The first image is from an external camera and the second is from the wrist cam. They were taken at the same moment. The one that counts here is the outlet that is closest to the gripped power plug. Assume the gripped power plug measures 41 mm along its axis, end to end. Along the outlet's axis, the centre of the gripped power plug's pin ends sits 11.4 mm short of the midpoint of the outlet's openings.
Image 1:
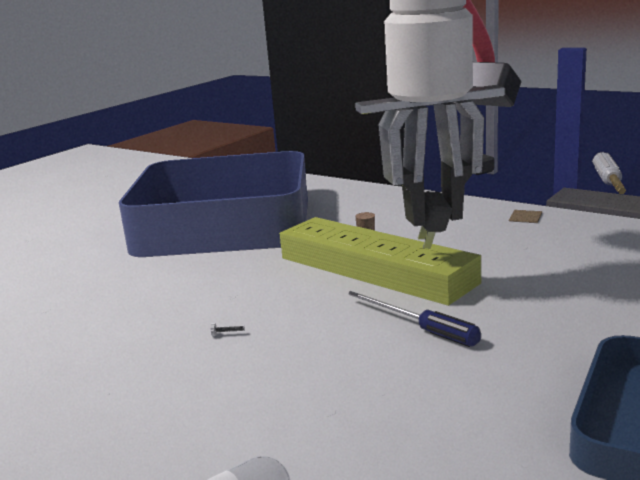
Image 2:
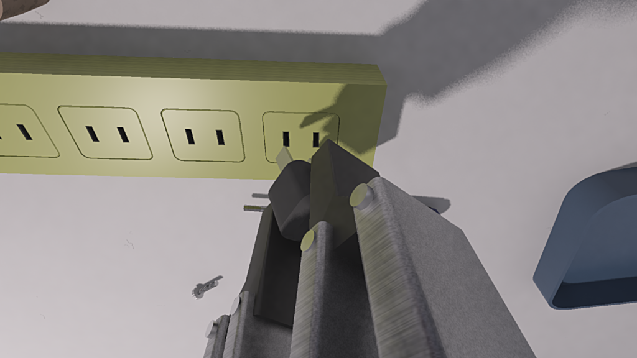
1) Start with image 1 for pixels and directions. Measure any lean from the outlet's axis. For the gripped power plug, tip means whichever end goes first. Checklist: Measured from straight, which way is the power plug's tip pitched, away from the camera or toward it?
The tip is pitched 10° away from the camera.

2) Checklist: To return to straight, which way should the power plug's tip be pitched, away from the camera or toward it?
The tip should be pitched 10° toward the camera.

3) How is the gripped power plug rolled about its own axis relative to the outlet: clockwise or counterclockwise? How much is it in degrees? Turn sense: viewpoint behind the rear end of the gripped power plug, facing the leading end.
clockwise, 35 degrees

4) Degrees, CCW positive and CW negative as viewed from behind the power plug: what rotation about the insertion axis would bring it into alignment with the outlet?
35°

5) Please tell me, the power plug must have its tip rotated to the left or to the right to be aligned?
To the right.

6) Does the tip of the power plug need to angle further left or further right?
Further right
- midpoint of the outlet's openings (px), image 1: (428, 256)
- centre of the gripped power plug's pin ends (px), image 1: (423, 243)
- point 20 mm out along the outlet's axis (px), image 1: (427, 233)
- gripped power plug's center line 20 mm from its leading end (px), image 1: (430, 222)
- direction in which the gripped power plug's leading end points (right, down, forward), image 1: [-0.18, 0.82, 0.54]
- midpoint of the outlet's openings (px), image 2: (301, 139)
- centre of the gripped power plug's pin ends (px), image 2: (293, 158)
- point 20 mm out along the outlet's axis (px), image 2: (298, 167)
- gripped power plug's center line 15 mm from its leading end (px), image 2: (305, 180)
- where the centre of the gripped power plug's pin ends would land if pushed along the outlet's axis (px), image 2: (295, 143)
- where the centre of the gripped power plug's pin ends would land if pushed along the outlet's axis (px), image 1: (424, 257)

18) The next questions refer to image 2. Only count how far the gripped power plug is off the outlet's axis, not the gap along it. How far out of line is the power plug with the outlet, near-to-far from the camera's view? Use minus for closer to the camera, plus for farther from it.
+2 mm
